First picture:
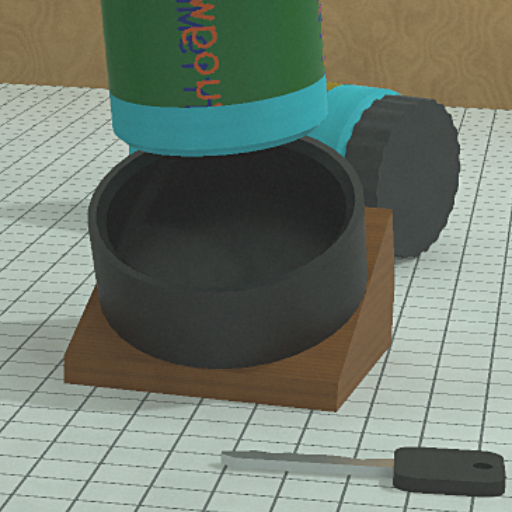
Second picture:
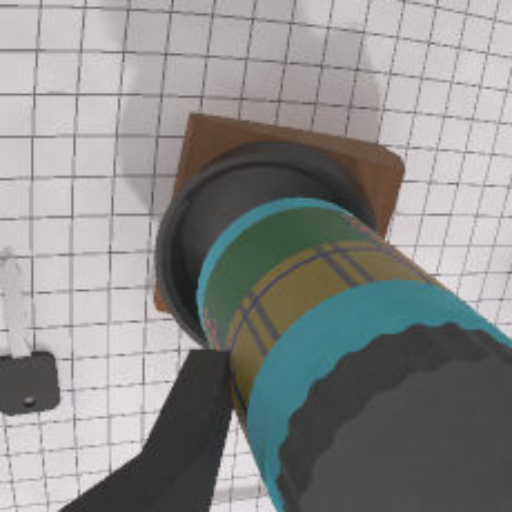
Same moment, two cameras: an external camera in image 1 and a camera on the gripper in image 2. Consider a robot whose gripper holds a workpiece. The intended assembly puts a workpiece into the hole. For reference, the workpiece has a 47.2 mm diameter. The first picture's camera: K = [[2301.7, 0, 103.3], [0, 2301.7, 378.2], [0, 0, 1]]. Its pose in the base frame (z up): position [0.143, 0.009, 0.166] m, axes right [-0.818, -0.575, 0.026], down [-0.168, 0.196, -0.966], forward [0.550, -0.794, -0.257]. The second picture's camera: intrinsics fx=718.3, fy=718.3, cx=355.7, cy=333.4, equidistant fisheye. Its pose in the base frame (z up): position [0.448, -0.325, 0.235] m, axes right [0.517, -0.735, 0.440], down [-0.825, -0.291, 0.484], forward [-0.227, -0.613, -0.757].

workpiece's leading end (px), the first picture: (220, 128)
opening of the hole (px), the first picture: (224, 204)
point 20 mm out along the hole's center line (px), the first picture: (217, 130)
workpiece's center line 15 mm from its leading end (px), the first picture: (215, 61)
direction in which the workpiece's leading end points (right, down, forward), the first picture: [0.10, 0.93, 0.36]
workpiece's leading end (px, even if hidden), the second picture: (291, 289)
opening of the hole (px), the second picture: (265, 267)
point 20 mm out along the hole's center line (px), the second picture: (255, 295)
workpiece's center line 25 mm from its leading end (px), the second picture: (321, 329)
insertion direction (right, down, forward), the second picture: [0.00, -0.42, 0.91]
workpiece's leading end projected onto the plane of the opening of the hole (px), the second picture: (296, 268)
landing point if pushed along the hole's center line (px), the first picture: (226, 182)
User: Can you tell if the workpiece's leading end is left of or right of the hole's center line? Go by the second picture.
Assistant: right
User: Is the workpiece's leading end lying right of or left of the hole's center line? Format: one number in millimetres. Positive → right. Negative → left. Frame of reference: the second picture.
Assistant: 7.8
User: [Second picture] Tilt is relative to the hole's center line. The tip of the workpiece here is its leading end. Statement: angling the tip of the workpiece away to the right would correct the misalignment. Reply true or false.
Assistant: true
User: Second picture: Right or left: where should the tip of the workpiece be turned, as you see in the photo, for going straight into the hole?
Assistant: right
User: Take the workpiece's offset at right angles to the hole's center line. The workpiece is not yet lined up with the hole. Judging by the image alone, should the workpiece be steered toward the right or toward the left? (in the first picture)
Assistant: Toward the left
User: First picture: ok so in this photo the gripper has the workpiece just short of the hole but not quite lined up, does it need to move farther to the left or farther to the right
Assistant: farther to the left
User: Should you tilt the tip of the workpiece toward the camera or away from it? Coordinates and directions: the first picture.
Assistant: away
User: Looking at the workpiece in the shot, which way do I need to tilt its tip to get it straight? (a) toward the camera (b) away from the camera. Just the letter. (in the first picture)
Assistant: b
